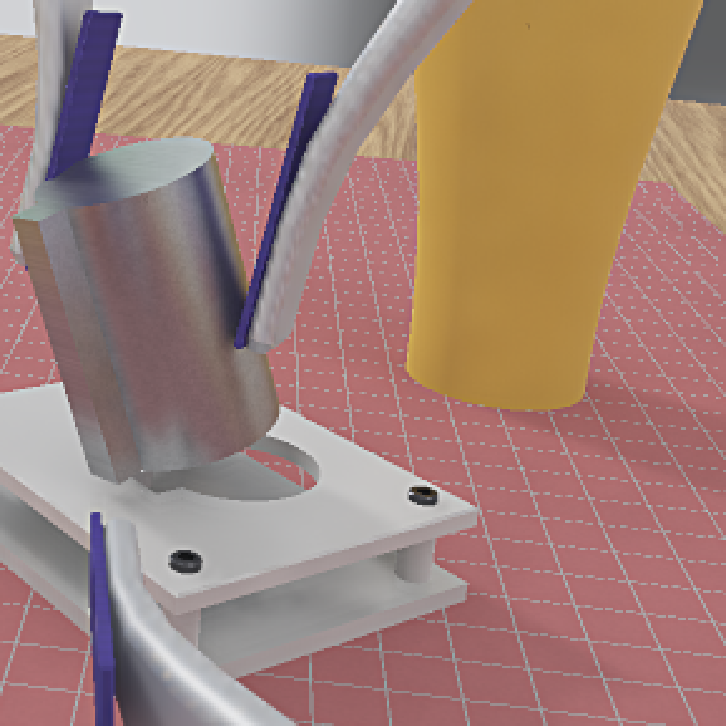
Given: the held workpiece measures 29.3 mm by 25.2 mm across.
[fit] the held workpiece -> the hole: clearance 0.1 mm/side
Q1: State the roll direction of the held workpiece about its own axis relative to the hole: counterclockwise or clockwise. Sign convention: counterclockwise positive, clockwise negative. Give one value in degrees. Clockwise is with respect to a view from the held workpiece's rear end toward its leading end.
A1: +1.3
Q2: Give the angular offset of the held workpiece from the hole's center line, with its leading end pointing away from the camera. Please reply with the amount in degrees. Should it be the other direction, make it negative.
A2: +5.4
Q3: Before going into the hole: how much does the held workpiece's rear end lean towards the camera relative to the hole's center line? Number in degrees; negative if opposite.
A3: +5.4
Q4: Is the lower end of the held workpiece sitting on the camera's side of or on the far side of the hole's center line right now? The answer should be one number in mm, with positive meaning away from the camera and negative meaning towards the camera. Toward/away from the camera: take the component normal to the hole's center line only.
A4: -5.2
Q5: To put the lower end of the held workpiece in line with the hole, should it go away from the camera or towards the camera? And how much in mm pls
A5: 5.2 mm away
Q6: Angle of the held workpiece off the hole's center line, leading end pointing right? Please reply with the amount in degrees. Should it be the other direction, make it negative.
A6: +18.7
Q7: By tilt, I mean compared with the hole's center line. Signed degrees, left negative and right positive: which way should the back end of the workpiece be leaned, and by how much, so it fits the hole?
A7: +18.7°
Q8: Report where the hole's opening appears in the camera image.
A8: (233, 462)
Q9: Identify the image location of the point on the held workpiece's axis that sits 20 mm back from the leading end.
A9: (158, 299)
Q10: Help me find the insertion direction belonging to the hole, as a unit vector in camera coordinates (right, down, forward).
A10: [-0.06, 0.96, 0.27]
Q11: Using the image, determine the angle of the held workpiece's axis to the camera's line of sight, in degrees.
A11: 64.0
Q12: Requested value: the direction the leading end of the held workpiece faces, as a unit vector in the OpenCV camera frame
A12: [0.27, 0.91, 0.30]
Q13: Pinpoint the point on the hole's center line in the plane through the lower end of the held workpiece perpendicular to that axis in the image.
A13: (238, 415)
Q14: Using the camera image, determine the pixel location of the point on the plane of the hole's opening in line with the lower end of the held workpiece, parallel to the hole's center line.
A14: (189, 472)
